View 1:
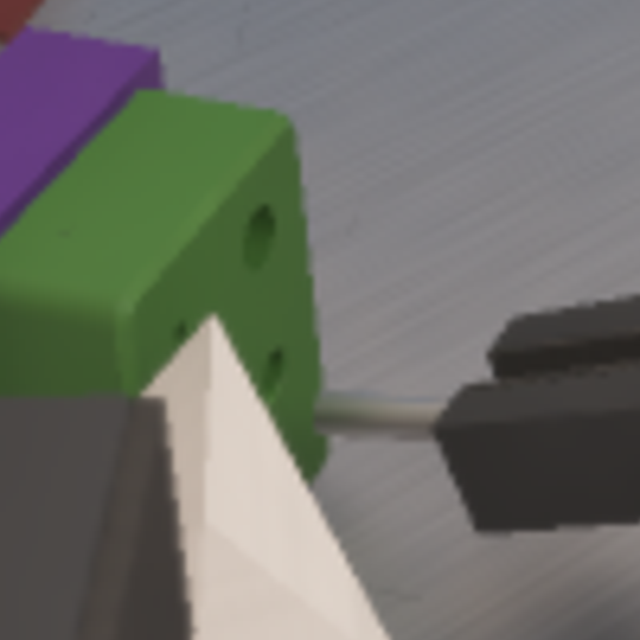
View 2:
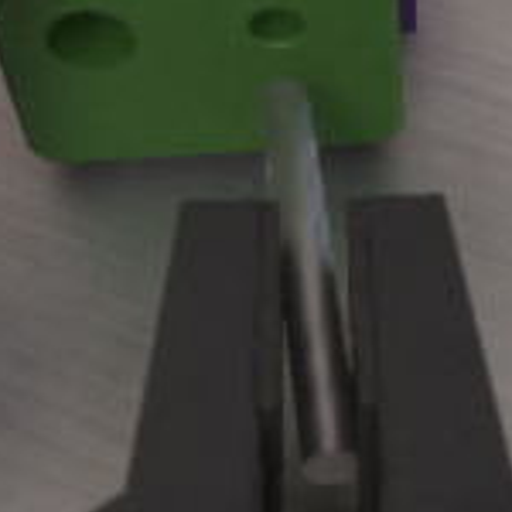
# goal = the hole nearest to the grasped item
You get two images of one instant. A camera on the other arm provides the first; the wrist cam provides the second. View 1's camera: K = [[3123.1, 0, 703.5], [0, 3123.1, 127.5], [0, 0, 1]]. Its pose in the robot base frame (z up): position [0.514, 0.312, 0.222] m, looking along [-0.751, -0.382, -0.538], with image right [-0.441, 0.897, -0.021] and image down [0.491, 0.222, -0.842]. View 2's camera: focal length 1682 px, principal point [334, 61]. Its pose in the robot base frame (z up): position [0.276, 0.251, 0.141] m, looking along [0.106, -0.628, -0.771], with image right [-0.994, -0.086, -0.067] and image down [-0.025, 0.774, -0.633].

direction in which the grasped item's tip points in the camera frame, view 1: [-0.96, -0.03, 0.27]
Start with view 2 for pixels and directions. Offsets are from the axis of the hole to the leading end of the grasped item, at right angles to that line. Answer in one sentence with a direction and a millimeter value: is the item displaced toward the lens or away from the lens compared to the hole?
It is displaced 4.1 mm away from the lens.
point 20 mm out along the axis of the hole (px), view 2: [278, 205]
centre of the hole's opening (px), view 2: [276, 28]
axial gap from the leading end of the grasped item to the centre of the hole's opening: 5.0 mm
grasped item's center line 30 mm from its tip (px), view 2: [318, 362]
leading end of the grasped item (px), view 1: [321, 413]
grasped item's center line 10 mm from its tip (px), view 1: [409, 418]
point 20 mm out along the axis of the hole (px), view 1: [448, 409]
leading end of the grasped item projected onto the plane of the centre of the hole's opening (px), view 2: [282, 56]
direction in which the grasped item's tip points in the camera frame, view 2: [-0.12, -0.70, 0.71]
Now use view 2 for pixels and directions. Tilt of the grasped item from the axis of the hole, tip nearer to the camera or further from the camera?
further
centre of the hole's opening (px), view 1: [274, 374]
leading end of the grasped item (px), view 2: [283, 97]
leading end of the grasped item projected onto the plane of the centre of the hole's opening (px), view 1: [279, 404]
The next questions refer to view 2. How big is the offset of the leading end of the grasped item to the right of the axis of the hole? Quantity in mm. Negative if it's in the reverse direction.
0.6
